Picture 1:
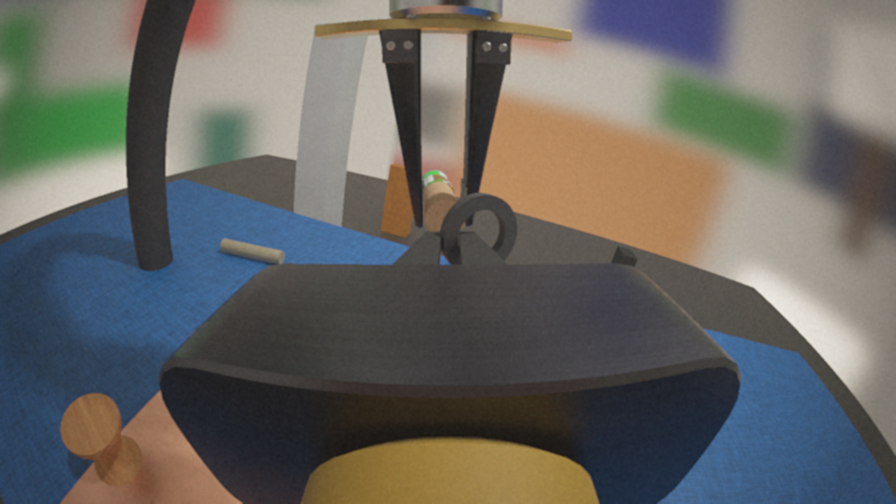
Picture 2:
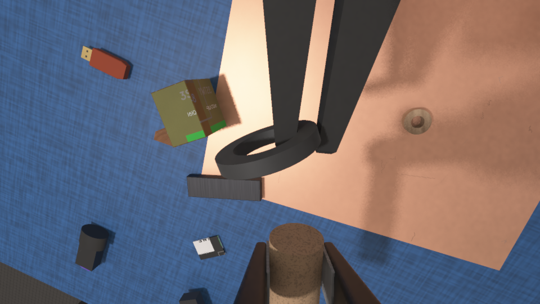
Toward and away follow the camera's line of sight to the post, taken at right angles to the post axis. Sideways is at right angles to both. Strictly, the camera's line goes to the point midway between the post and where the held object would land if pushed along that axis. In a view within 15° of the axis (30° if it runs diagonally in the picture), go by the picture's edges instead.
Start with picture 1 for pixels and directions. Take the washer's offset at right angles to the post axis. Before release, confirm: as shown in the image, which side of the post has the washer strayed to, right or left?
Right
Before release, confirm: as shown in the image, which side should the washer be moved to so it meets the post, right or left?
Left
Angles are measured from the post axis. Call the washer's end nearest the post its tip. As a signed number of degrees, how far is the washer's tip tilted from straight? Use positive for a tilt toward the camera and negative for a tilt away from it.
+7°
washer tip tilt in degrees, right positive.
-17
